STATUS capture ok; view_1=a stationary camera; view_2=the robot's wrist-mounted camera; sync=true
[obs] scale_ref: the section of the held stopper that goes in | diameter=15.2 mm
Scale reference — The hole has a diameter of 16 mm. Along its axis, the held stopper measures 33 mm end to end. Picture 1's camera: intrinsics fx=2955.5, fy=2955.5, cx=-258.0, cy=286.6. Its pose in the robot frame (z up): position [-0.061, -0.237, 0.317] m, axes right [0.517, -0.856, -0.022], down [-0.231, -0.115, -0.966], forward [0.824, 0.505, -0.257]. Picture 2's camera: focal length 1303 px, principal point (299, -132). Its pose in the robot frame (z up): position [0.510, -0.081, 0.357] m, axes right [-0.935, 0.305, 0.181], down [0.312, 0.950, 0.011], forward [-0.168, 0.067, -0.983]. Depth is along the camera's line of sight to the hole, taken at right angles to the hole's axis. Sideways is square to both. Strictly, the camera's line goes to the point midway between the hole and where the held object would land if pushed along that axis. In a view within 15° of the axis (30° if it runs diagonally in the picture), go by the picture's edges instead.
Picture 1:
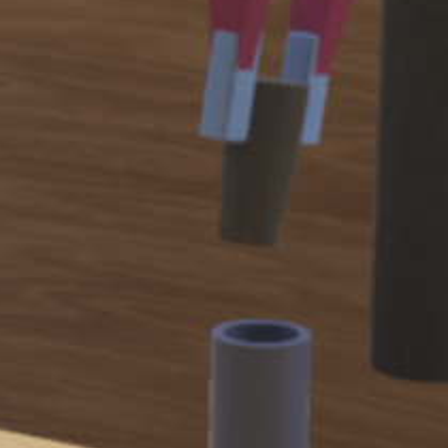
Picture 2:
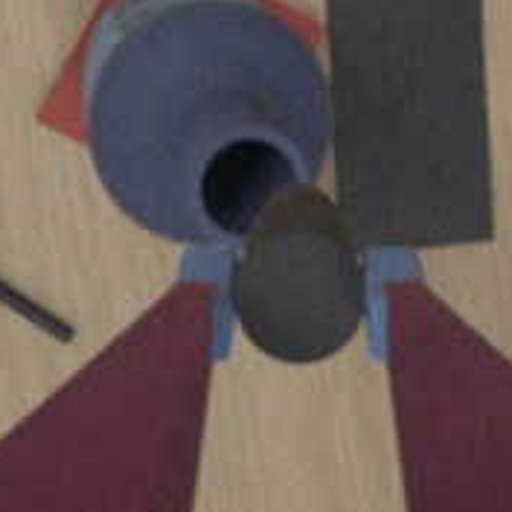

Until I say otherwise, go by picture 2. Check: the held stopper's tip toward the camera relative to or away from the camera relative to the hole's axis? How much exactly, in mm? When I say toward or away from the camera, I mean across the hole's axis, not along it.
Away, 2.8 mm
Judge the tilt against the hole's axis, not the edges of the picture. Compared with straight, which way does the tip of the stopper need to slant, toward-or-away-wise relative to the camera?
Toward the camera
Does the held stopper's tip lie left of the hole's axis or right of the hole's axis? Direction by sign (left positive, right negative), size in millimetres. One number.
-3.8
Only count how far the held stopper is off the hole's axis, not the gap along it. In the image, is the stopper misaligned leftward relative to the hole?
No
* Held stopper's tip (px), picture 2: (299, 224)
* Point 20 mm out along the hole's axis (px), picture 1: (263, 239)
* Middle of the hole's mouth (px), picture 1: (261, 333)
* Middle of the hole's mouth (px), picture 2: (248, 187)
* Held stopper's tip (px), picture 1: (246, 241)
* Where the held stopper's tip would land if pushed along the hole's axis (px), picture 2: (277, 189)
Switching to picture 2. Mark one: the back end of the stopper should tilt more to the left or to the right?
right
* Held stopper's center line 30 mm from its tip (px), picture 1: (268, 96)
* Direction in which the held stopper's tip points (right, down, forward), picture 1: [-0.12, 0.98, 0.15]
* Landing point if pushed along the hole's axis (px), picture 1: (244, 336)
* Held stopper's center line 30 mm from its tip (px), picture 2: (299, 289)
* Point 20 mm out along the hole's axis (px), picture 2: (268, 221)
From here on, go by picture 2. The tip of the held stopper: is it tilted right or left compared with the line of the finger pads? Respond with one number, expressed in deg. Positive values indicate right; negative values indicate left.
0
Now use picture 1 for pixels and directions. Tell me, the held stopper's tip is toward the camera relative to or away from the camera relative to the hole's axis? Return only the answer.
Toward
